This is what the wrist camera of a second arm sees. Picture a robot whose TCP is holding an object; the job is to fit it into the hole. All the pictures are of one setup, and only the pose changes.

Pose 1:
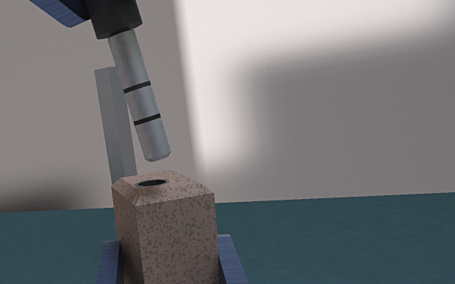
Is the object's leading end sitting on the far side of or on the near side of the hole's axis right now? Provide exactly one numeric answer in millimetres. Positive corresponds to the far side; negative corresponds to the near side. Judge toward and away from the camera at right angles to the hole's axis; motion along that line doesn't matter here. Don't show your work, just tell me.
-9.8
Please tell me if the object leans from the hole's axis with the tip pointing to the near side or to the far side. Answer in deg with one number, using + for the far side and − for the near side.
-4
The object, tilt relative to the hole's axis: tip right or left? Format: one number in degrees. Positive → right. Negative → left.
11
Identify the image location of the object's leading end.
(159, 159)
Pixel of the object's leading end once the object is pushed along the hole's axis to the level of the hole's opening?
(162, 190)

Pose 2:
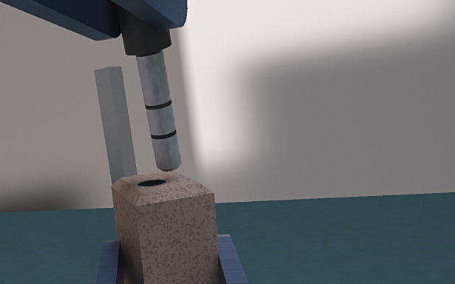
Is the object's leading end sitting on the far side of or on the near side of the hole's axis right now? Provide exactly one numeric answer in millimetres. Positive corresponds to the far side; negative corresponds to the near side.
2.0
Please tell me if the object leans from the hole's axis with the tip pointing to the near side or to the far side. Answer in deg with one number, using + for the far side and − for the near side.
12
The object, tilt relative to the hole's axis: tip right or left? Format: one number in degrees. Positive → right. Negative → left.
4
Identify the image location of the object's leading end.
(169, 167)
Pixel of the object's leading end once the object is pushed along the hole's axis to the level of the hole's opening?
(170, 179)

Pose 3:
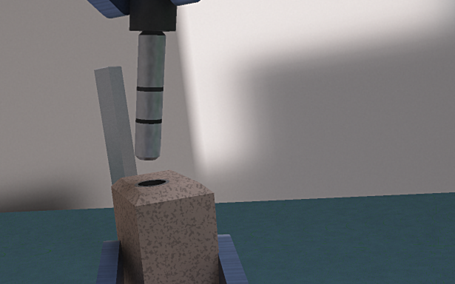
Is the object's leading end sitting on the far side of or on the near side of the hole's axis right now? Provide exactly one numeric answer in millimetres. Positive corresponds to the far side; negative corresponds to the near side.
-1.3
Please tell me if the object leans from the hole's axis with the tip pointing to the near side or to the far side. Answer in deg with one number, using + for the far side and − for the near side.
3
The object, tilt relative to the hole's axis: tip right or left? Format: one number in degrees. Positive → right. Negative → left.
-8
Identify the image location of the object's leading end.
(147, 158)
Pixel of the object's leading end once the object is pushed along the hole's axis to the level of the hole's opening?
(150, 184)

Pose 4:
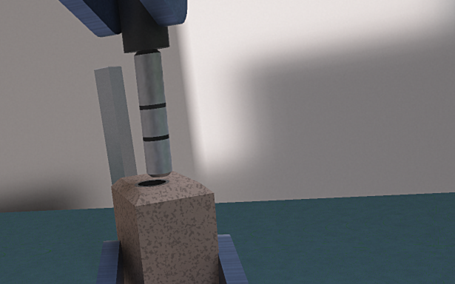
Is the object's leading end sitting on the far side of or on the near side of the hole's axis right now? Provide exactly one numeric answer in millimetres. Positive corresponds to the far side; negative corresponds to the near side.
-2.3
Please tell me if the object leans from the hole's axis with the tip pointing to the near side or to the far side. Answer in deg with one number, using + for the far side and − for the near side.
0
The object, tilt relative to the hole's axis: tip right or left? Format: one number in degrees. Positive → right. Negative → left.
0
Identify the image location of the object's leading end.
(160, 175)
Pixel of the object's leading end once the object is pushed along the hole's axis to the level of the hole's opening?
(160, 184)

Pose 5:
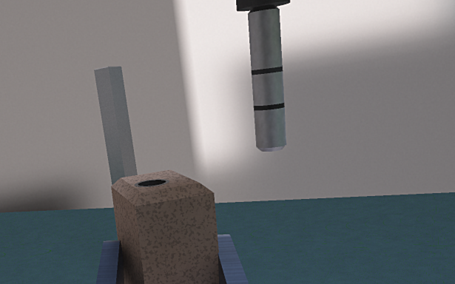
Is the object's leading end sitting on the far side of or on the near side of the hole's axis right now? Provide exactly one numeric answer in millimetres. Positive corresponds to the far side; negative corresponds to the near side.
-10.7
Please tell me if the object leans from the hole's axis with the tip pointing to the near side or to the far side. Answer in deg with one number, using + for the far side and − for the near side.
-1
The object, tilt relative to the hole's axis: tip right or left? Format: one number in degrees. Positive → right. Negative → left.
0
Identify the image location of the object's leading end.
(271, 149)
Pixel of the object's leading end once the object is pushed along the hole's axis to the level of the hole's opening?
(273, 181)

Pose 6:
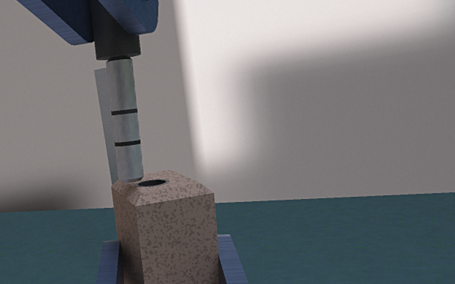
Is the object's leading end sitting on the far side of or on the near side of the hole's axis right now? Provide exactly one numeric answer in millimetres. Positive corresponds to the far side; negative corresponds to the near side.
-2.3
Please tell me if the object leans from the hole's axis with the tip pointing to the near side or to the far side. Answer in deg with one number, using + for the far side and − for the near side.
-3
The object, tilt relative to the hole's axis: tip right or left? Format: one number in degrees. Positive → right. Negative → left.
-1
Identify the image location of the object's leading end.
(131, 181)
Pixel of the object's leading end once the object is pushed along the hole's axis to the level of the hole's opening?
(132, 187)

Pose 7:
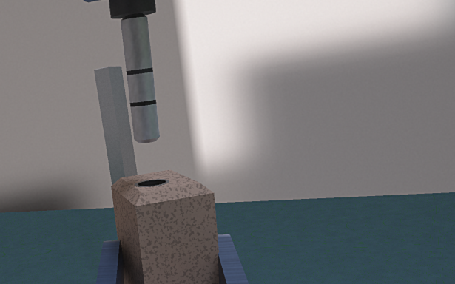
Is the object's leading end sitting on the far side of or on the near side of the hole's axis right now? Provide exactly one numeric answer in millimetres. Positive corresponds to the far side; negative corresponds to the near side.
0.0
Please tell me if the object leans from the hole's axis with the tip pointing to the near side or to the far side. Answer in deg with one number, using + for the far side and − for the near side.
0
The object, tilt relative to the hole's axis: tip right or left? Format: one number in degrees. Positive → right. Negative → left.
0
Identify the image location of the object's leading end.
(147, 141)
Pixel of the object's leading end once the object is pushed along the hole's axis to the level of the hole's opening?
(151, 183)

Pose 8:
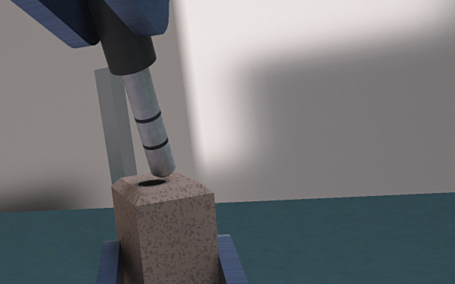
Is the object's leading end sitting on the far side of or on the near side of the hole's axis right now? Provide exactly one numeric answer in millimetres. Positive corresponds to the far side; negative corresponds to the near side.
1.7
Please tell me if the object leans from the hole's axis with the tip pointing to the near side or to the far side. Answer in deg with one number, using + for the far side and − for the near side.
23
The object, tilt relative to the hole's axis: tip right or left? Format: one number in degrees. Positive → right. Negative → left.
9
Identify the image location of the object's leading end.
(164, 172)
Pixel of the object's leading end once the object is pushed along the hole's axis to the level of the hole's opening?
(164, 180)
